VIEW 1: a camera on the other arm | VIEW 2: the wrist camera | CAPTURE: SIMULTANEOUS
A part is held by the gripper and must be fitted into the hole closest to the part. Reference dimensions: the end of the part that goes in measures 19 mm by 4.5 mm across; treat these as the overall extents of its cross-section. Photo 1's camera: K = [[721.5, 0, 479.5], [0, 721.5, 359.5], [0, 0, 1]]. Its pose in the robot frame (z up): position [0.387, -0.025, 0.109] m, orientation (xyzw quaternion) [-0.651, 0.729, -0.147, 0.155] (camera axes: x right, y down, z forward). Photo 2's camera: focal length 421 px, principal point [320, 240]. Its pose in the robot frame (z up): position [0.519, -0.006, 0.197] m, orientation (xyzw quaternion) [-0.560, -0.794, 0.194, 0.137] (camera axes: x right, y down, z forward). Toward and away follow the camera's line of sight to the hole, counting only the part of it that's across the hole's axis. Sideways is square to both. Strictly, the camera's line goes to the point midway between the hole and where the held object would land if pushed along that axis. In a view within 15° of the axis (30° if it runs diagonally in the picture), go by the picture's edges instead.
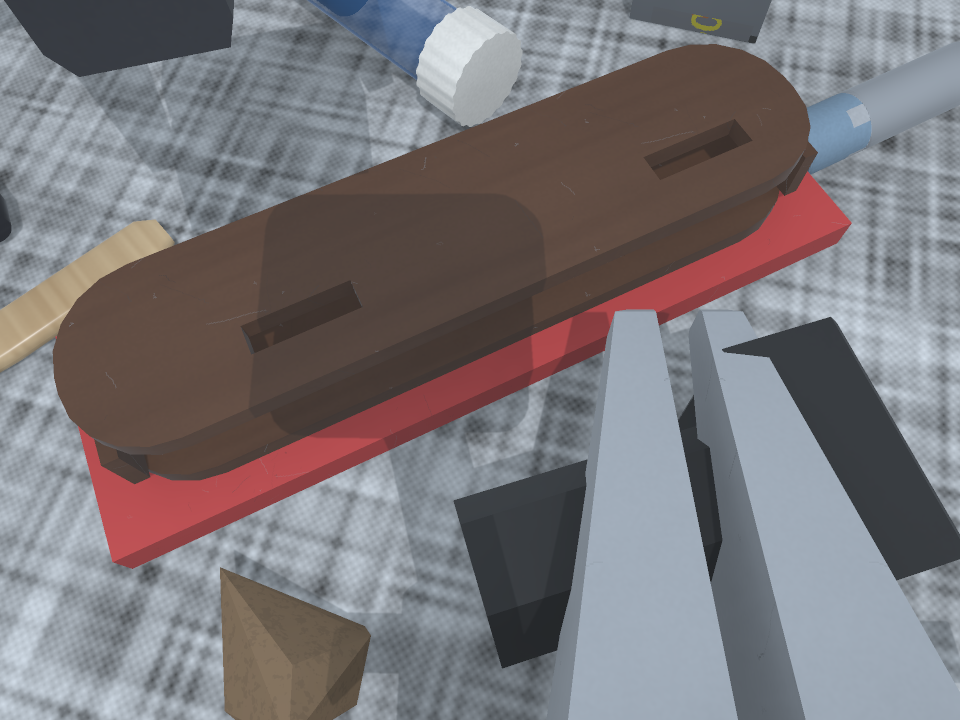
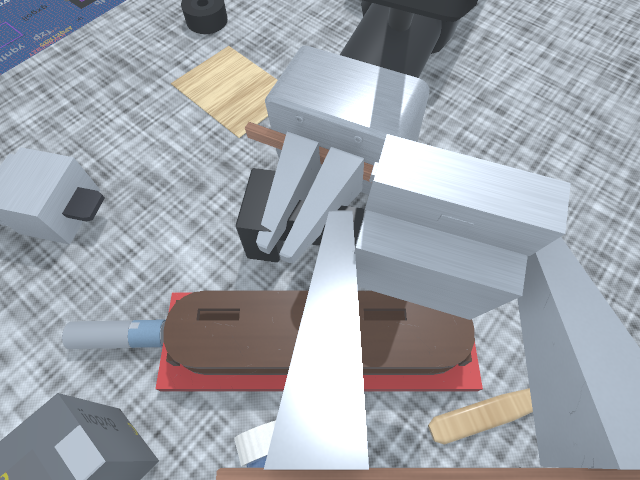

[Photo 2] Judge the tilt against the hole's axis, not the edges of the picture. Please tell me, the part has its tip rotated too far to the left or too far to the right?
Too far to the left.
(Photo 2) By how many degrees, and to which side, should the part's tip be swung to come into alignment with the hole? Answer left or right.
5 degrees, right
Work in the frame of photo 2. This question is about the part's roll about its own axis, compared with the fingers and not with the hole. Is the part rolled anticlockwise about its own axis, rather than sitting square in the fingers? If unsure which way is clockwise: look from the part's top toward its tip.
No
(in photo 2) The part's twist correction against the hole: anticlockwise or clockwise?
The twist correction is anticlockwise.
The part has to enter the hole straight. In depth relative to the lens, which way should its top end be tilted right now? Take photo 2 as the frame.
Away from the lens
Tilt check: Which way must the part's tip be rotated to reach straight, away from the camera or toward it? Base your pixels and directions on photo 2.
The tip must be rotated 6° toward the camera.
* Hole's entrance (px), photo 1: [301, 316]
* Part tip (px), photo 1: [156, 51]
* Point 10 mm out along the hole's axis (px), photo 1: [285, 287]
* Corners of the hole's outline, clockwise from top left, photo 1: [240, 326], [350, 280], [362, 306], [251, 354]
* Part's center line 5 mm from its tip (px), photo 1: [130, 5]
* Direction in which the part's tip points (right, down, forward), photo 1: [0.11, 0.51, 0.85]
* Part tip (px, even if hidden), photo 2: [406, 267]
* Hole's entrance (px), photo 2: [385, 314]
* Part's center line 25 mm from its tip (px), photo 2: [424, 244]
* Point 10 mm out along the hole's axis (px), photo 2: [388, 307]
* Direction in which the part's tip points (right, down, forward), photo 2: [-0.02, 0.34, 0.94]
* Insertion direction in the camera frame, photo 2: [0.00, 0.46, 0.89]
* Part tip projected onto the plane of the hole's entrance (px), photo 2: [385, 314]
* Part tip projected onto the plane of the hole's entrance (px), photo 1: [301, 315]
